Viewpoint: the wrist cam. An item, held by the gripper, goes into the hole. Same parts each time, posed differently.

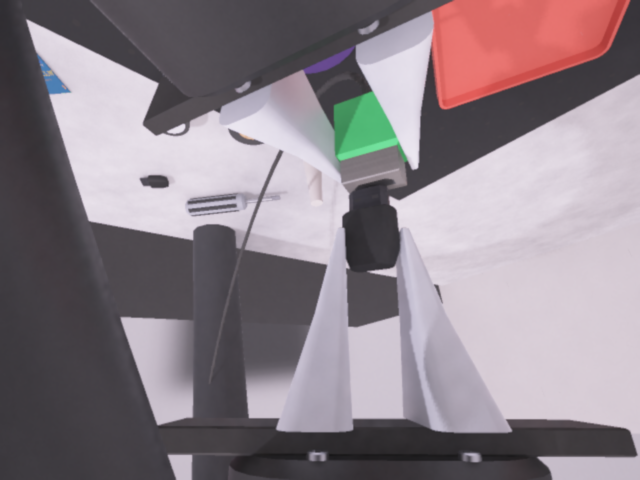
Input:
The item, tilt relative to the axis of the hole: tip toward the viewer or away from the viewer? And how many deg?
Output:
0°
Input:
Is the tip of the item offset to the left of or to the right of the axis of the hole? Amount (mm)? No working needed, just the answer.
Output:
2 mm left
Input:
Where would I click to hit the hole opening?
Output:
(374, 185)
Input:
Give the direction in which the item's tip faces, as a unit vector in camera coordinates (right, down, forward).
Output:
[0.00, -0.92, 0.39]

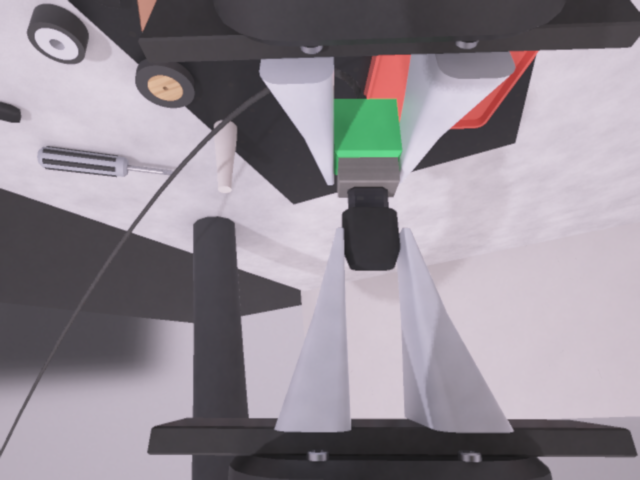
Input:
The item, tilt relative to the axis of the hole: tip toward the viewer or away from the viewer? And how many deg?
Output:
0°
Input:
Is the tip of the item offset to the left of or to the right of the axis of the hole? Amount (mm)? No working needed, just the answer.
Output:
0 mm
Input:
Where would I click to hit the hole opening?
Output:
(367, 190)
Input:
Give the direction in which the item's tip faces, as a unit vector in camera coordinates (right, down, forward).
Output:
[0.00, -0.92, 0.39]

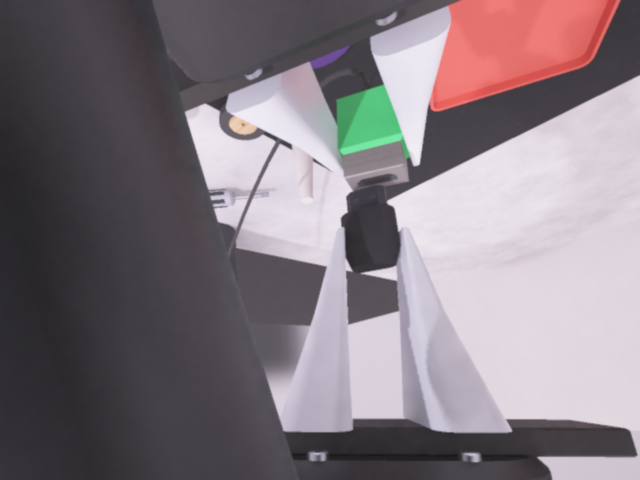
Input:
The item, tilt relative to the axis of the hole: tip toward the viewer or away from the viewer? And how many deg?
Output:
0°
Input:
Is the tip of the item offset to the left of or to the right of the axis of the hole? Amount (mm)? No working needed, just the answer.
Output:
4 mm left
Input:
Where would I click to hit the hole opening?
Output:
(376, 180)
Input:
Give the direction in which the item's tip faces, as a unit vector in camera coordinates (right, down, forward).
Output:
[-0.05, -0.91, 0.40]

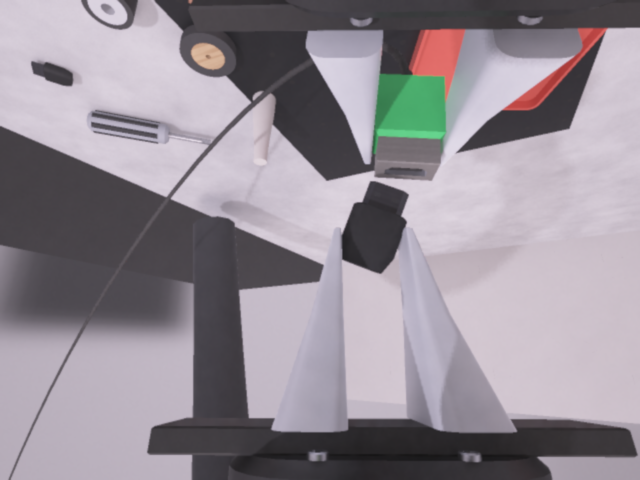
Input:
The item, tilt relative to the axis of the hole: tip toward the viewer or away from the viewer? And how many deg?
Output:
8° toward
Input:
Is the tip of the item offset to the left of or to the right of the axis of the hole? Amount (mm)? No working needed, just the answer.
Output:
5 mm left
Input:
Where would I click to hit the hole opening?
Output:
(405, 171)
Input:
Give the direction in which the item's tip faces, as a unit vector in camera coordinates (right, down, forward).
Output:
[0.36, -0.93, 0.11]

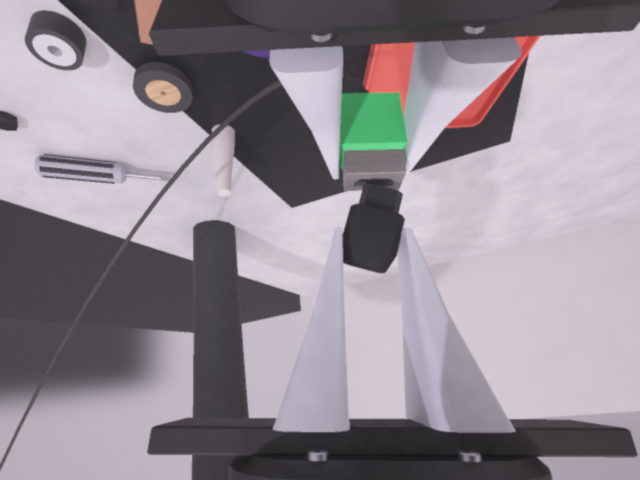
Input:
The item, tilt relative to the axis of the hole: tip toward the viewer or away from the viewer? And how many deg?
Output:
4° toward
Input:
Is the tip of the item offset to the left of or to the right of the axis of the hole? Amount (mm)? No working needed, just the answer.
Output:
3 mm right
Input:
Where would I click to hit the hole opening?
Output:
(374, 182)
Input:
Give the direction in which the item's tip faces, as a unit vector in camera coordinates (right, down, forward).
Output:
[0.27, -0.93, 0.26]

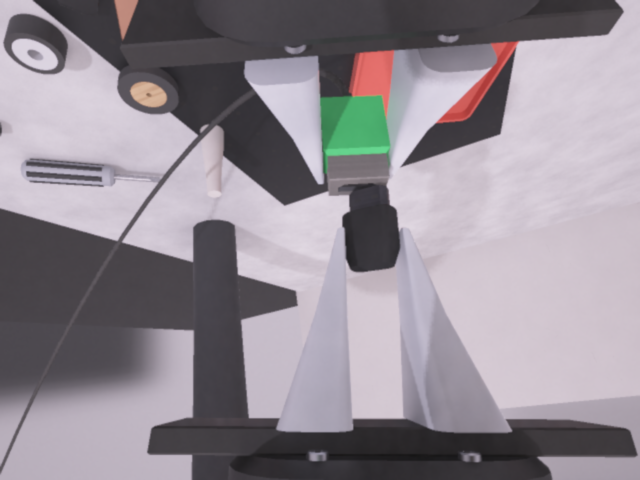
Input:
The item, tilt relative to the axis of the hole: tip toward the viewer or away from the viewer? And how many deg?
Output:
1° away
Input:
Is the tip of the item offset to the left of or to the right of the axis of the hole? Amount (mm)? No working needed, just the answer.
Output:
3 mm right
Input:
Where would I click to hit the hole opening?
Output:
(358, 187)
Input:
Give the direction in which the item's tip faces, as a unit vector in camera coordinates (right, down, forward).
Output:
[0.00, -0.92, 0.39]

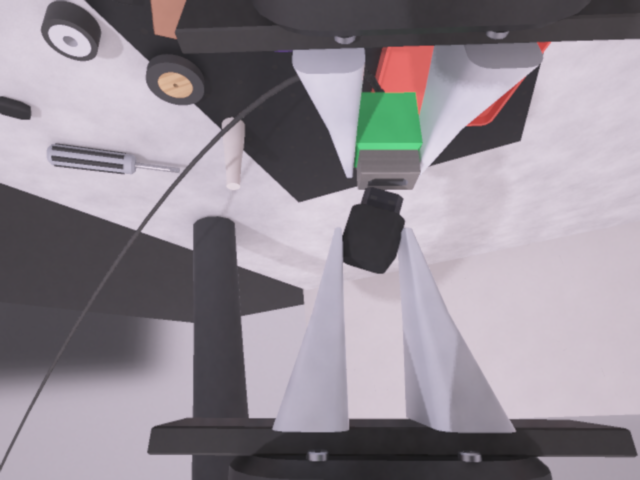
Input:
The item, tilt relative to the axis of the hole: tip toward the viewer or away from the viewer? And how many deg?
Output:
5° away
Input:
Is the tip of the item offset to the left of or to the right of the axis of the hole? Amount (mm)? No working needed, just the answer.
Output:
2 mm left
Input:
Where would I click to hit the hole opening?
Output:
(388, 182)
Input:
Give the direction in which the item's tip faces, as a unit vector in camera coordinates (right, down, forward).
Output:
[0.31, -0.87, 0.39]

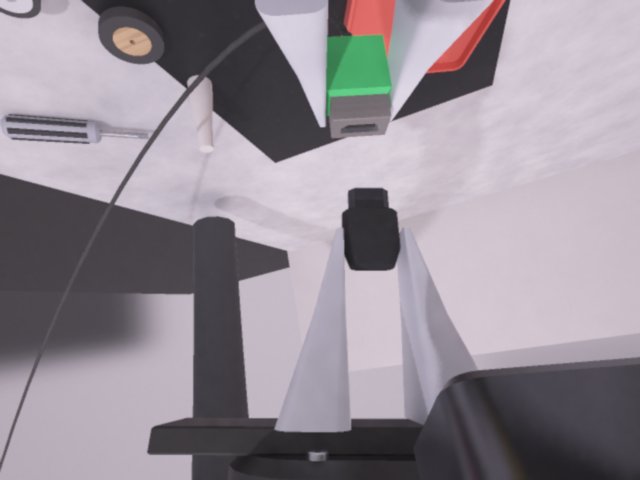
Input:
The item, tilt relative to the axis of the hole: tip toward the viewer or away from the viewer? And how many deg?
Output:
7° away
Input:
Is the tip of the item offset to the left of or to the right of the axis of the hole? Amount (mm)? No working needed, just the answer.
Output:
0 mm
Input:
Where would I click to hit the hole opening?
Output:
(360, 128)
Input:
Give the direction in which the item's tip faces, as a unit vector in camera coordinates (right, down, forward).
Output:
[0.00, -0.92, 0.39]
